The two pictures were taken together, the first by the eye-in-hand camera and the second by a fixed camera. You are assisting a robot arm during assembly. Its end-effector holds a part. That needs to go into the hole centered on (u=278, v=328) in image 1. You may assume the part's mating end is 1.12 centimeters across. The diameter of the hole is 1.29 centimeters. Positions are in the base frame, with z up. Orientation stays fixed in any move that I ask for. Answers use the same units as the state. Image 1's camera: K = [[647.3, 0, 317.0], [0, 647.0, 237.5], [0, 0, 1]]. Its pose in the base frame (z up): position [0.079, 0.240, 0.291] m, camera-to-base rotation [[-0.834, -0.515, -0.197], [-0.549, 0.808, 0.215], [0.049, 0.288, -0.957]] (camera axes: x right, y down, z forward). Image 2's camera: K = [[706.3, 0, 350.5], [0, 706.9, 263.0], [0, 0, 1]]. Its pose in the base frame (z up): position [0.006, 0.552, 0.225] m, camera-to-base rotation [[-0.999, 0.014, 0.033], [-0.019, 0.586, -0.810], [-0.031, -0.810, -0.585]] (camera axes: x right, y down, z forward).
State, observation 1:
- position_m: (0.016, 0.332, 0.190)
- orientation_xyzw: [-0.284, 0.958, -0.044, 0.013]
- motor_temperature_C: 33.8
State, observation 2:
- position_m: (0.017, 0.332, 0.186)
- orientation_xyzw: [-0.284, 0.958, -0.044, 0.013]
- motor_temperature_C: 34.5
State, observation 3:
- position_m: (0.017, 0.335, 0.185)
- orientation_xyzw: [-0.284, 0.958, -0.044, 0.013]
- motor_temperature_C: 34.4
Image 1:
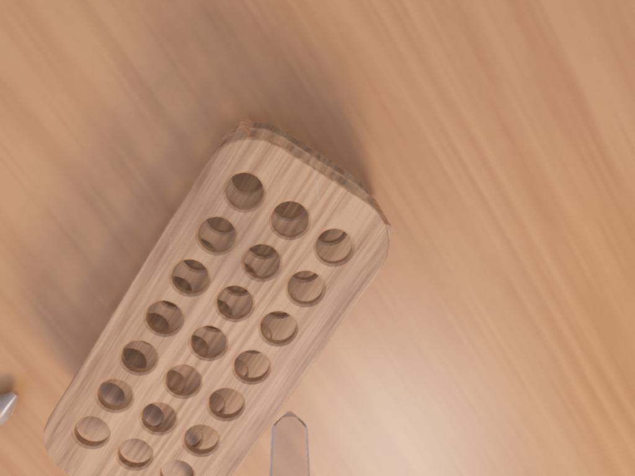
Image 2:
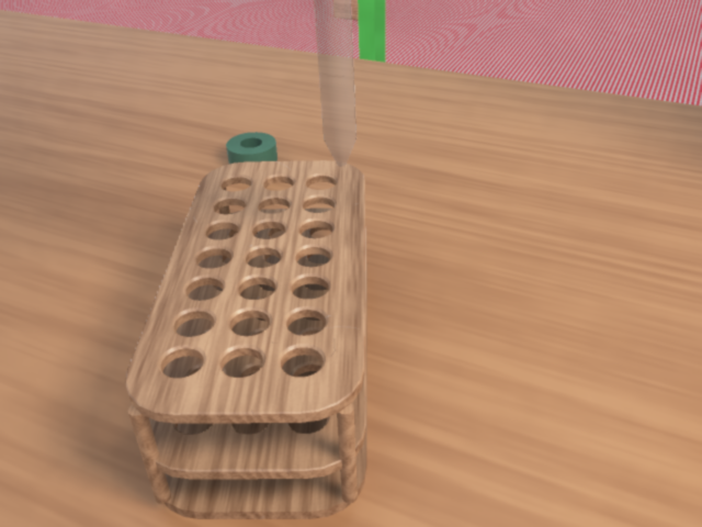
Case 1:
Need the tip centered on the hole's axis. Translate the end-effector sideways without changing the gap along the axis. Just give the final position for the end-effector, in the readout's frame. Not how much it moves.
(0.028, 0.324, 0.185)

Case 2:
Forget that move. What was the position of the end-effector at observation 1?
(0.016, 0.332, 0.190)

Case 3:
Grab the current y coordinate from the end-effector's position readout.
0.335

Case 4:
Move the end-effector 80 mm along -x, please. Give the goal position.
(-0.063, 0.335, 0.185)
